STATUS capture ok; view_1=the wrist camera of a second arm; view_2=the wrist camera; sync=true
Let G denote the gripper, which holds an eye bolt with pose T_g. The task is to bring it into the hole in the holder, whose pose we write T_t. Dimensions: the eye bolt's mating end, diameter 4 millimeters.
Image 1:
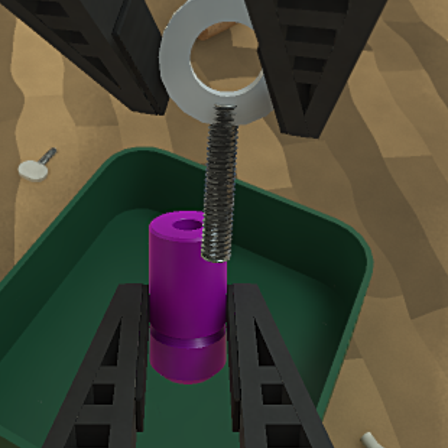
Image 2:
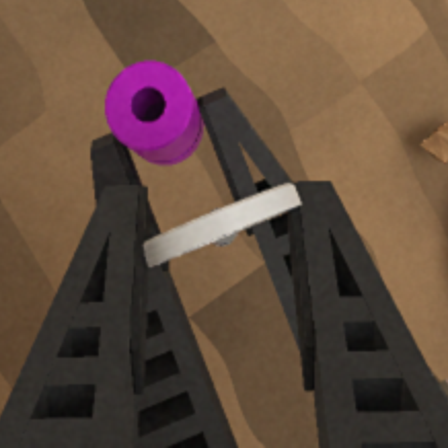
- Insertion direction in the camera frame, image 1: [0.00, 0.99, 0.12]
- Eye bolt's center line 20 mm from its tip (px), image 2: [221, 226]
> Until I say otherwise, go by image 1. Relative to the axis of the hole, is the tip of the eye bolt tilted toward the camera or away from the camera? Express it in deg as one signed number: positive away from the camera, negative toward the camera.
2
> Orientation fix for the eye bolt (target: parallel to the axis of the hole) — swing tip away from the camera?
No
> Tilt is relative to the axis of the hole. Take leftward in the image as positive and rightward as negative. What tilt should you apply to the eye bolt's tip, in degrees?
-3°
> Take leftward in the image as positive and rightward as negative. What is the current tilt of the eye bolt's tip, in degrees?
3°
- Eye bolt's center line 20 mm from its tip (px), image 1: [224, 108]
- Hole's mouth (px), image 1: [187, 224]
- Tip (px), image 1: [215, 256]
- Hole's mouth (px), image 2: [147, 104]
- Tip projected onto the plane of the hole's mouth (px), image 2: [222, 231]
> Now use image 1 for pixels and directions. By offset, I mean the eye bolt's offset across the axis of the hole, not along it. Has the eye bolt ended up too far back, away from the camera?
No
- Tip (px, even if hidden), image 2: [221, 230]
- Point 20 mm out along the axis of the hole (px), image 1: [187, 99]
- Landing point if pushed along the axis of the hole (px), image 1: [215, 278]
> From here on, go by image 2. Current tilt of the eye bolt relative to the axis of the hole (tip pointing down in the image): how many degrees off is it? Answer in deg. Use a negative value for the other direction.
-1
